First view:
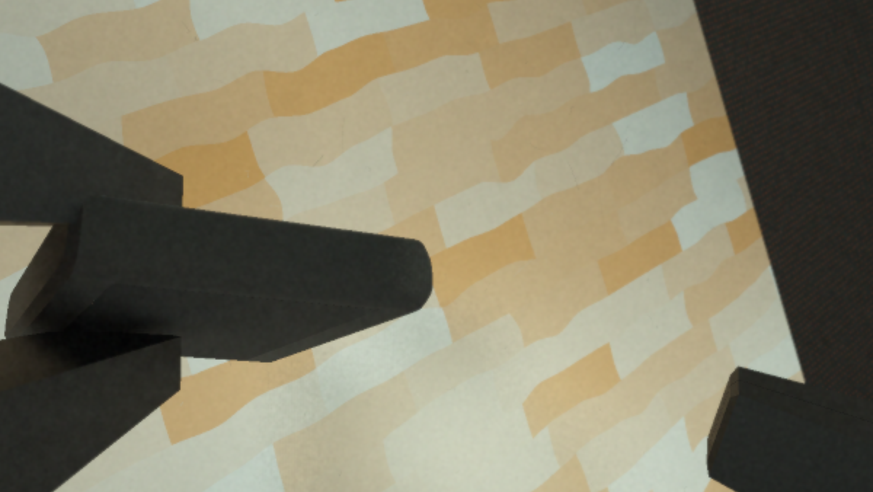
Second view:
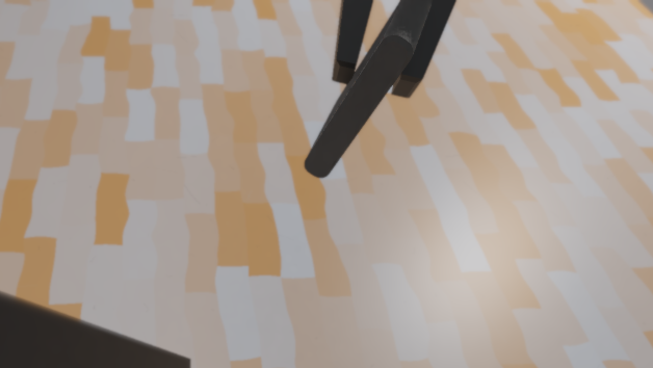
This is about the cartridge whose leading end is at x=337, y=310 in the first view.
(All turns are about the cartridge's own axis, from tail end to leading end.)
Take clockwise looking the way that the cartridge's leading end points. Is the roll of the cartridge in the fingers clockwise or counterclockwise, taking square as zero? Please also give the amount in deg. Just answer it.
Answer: Counterclockwise, 16 degrees
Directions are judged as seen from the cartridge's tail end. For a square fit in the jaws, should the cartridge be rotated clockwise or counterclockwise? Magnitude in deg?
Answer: Clockwise, 16 degrees
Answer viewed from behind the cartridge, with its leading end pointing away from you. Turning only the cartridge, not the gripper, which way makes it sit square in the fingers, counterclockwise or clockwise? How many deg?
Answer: Clockwise, 16 degrees
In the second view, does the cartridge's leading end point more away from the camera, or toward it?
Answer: Toward
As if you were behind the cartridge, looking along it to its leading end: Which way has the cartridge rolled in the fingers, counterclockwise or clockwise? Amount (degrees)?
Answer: Counterclockwise, 16 degrees
